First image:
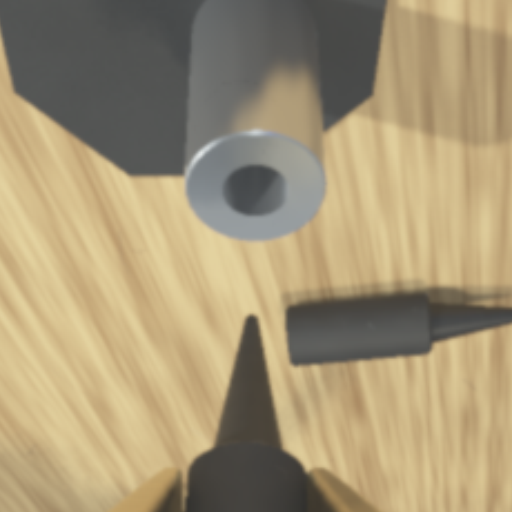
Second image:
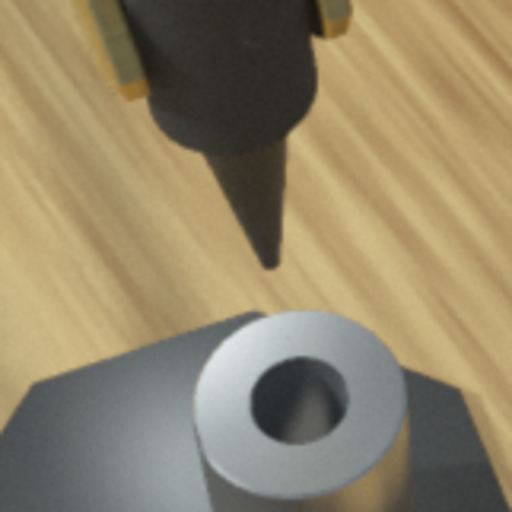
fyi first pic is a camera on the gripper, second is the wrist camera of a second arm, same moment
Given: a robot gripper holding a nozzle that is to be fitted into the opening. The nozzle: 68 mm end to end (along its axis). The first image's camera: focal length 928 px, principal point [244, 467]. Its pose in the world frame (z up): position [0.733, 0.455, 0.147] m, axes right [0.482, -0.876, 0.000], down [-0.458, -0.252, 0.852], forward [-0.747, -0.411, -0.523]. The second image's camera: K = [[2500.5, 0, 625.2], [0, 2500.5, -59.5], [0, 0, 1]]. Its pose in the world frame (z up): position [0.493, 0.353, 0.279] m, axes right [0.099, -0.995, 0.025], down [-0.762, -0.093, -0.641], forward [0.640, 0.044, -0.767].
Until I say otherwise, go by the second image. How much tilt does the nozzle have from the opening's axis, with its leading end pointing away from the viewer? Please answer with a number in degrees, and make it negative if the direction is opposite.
-2
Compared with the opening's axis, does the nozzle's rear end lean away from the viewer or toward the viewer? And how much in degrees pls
Away, 2 degrees
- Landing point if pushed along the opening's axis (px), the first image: [251, 189]
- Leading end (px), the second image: [270, 261]
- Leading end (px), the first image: [251, 319]
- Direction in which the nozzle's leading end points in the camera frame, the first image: [0.03, -0.83, 0.56]
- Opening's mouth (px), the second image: [299, 400]
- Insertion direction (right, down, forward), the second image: [-0.03, 0.64, 0.77]
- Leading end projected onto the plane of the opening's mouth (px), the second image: [291, 399]
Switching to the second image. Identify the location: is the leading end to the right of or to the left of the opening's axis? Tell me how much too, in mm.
Left, 1 mm
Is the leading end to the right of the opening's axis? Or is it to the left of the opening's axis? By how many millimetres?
Left, 1 mm
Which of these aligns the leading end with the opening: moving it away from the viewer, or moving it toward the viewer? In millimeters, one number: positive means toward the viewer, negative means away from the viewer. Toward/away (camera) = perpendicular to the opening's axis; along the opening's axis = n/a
0
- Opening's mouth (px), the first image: [255, 191]
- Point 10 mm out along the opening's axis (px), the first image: [255, 232]
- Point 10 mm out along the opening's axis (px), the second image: [292, 356]
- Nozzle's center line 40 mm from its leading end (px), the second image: [219, 23]
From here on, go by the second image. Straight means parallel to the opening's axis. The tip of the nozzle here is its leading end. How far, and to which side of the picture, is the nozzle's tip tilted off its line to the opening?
2° to the right
